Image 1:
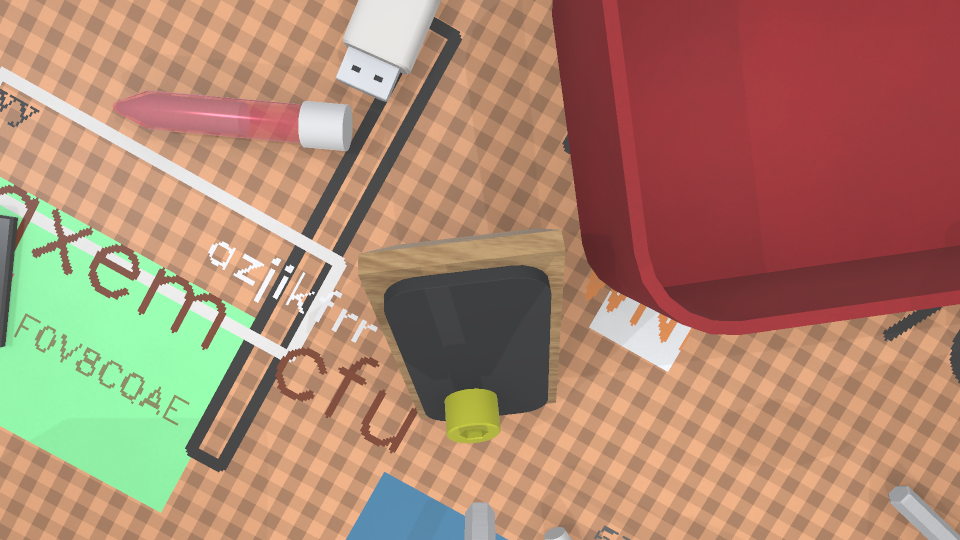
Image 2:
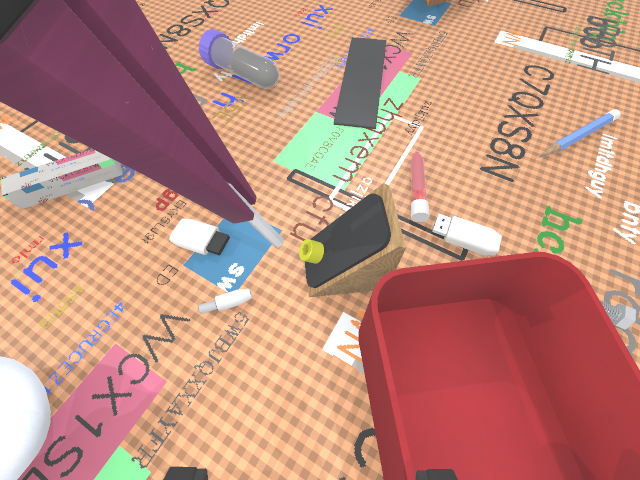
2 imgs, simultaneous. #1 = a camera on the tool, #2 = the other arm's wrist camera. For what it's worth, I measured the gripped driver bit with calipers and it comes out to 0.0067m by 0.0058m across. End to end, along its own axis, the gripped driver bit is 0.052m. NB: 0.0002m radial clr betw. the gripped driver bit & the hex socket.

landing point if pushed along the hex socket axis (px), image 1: (473, 434)
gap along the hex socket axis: 18.0 mm
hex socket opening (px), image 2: (305, 249)
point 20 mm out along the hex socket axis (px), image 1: (481, 520)
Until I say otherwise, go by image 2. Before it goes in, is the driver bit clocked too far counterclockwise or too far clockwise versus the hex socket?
clockwise
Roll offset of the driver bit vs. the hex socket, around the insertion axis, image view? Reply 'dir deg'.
cw 6
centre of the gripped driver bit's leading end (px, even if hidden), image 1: (480, 510)
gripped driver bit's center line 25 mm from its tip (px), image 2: (256, 220)
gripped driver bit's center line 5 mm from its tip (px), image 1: (480, 528)
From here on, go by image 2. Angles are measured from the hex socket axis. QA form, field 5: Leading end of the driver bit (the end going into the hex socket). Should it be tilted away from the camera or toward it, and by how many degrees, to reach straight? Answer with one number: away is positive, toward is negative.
-26°
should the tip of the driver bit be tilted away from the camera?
no
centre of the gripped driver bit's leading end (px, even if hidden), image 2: (278, 242)
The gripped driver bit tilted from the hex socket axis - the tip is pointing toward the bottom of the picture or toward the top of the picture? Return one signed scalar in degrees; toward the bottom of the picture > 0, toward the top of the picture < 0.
19
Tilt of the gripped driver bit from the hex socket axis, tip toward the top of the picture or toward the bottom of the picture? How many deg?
down, 19°
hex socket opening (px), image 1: (473, 434)
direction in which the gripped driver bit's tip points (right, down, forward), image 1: [0.00, -0.41, 0.91]
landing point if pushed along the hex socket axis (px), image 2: (305, 249)
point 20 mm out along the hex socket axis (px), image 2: (275, 242)
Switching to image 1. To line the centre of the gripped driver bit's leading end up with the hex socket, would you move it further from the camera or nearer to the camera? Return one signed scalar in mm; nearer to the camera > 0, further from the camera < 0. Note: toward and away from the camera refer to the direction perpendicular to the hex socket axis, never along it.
-0.1
